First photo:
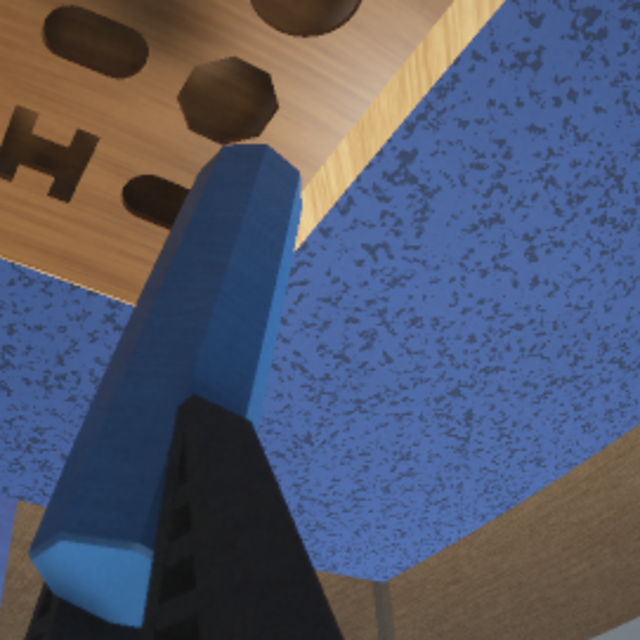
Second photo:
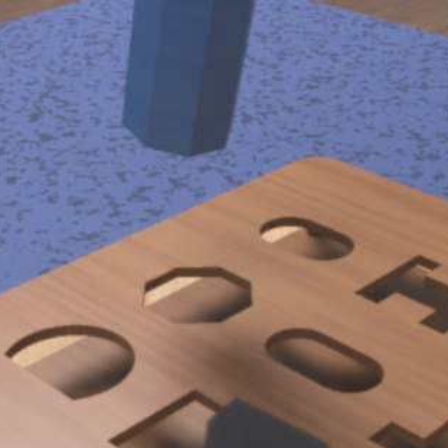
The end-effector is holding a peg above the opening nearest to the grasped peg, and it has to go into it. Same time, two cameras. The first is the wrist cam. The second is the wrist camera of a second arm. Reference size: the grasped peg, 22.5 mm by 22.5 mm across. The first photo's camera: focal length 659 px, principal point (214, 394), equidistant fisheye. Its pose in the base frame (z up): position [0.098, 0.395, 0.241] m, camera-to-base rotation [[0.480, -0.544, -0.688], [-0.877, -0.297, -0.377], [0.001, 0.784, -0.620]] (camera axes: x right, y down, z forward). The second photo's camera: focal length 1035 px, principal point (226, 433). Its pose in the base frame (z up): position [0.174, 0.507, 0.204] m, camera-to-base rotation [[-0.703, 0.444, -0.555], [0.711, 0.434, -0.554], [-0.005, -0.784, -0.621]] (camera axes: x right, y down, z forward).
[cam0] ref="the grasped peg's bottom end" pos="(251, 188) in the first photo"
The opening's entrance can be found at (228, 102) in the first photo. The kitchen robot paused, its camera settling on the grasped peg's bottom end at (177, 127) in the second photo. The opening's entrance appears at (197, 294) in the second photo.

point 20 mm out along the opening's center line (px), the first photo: (229, 137)
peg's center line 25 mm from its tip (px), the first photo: (230, 249)
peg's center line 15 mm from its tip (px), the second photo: (186, 61)
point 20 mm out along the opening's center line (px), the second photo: (195, 216)
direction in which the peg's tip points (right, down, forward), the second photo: [-0.16, 0.68, 0.71]
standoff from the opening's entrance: 38.9 mm
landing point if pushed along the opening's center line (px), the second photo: (182, 286)
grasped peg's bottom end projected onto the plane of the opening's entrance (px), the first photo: (244, 110)

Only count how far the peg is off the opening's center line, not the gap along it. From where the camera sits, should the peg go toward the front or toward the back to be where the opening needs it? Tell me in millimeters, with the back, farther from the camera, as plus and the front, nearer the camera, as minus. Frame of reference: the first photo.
-2.8 mm

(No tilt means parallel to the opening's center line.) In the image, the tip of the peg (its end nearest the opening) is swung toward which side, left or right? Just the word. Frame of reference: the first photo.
right

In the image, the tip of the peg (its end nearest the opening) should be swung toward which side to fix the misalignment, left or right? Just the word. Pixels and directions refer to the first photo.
left

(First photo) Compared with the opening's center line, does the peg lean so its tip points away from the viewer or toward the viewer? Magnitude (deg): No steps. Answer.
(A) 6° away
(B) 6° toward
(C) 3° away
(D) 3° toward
A

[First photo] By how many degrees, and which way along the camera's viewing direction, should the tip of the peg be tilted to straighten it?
6° toward the camera
